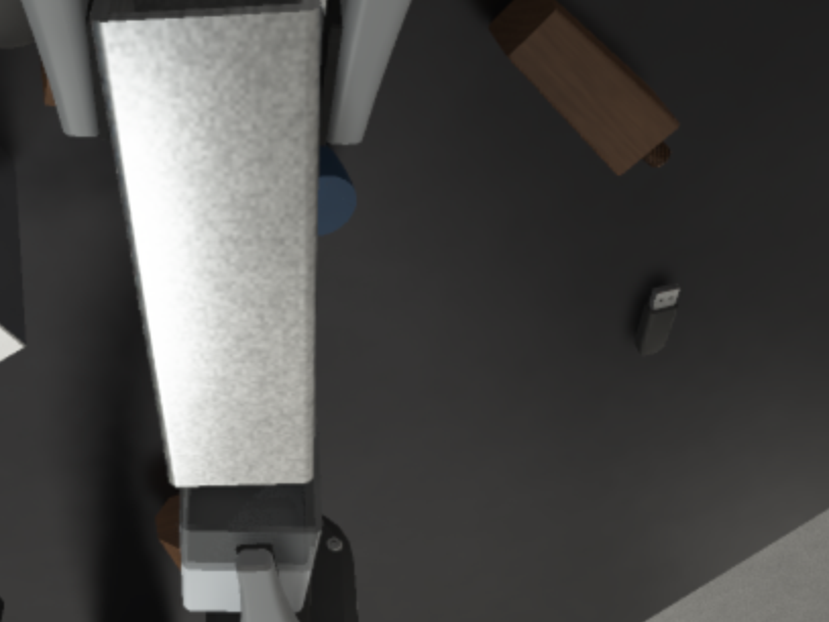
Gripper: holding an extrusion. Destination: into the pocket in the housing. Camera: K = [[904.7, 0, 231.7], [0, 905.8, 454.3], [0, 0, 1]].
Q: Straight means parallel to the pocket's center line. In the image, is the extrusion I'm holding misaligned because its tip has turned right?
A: Yes

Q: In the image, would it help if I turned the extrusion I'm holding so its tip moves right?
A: No

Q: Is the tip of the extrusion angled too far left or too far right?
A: Too far right

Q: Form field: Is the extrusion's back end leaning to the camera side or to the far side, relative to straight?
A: The back end leans 9° to the far side.

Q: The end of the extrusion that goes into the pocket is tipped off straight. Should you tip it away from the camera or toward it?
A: away

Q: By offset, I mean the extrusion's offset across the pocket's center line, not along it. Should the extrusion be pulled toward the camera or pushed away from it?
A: pushed

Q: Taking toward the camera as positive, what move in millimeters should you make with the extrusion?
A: -7.6 mm

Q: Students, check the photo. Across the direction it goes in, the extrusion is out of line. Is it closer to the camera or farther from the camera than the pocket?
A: Closer

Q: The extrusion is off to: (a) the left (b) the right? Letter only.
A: a

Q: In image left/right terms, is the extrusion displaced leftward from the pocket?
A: Yes

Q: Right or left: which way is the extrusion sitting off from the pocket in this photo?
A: left
